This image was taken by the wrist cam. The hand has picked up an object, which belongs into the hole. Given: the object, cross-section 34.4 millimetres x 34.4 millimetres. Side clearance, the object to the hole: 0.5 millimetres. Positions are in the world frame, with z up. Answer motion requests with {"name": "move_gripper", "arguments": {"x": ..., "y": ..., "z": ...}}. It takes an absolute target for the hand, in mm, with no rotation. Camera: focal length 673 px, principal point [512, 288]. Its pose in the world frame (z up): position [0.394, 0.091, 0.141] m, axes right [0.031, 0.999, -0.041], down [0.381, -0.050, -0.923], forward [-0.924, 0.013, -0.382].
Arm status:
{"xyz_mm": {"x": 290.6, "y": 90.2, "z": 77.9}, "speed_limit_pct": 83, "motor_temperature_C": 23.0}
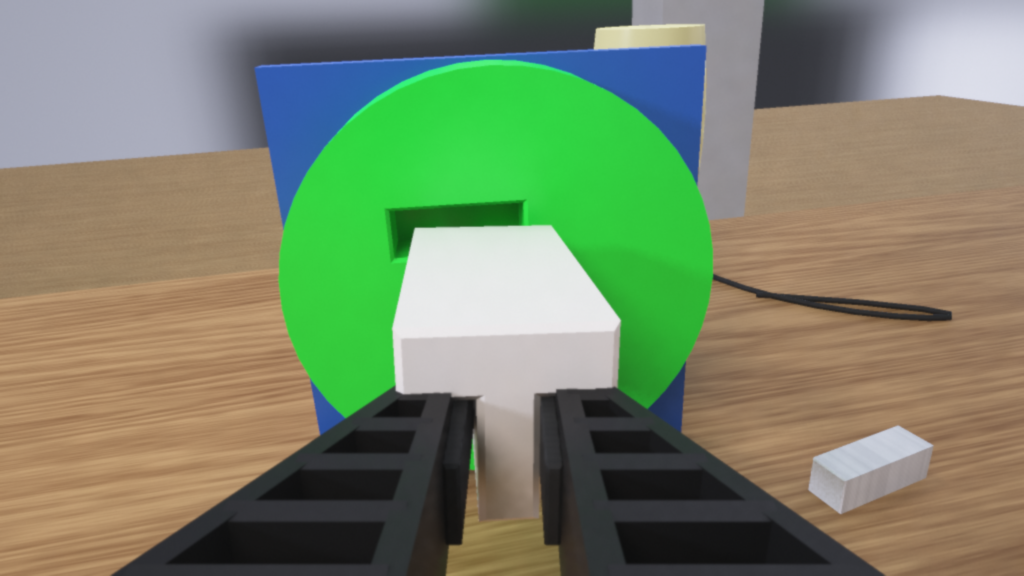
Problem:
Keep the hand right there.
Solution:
{"name": "move_gripper", "arguments": {"x": 290.6, "y": 90.2, "z": 77.9}}
